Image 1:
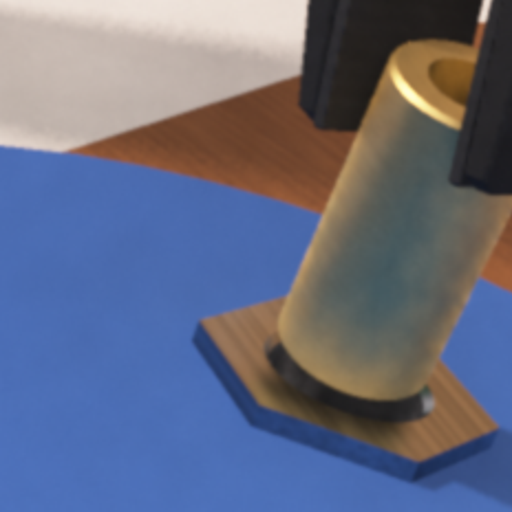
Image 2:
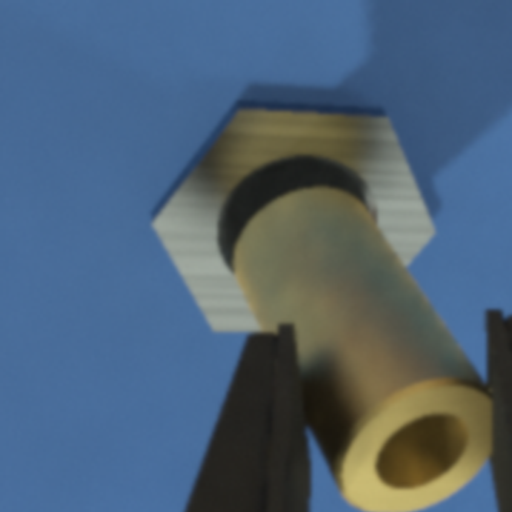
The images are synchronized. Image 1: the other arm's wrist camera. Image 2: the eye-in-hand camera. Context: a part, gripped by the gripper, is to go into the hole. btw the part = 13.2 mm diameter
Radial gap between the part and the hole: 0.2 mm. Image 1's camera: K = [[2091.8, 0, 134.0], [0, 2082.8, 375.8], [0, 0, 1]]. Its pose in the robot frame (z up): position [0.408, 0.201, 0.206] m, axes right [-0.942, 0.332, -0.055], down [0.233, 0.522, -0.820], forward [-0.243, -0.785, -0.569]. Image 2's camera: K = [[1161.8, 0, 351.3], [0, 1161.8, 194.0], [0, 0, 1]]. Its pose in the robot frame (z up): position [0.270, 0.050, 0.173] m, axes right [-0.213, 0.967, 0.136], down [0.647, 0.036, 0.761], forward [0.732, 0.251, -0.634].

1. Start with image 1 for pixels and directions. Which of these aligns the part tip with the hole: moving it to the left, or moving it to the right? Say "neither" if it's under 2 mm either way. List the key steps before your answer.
Tip at (354, 346), hole at (349, 373)
Gap along the axis ≈ 2.7 mm
Pushed straight in, it lands at (342, 374)
Its miss has a component of 5.6 px to the left
Scale that way ≈ 12.19 px/mm
Offset = 5.6 / 12.19 = 0.5 mm
Final answer: neither

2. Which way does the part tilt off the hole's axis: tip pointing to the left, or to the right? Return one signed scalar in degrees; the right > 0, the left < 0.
-2

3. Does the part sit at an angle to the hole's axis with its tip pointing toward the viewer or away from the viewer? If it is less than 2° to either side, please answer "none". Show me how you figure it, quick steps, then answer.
If it were straight, the part would be seen about 67° from end-on
It's seen about 56° from end-on
Its rear end leans 67 - 56 = 11° toward the viewer, so its tip points away from the viewer
Final answer: Away

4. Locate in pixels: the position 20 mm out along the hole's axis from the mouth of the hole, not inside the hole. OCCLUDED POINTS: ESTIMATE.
(436, 157)

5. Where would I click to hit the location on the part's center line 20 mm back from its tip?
(446, 147)

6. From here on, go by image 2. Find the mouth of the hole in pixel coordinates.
(298, 228)

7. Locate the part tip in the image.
(304, 250)

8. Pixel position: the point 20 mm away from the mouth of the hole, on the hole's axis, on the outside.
(342, 357)

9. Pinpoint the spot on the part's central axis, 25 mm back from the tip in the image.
(418, 445)

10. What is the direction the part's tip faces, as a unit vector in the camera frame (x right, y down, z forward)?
[-0.36, -0.53, 0.77]

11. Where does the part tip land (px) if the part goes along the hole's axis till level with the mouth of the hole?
(299, 235)
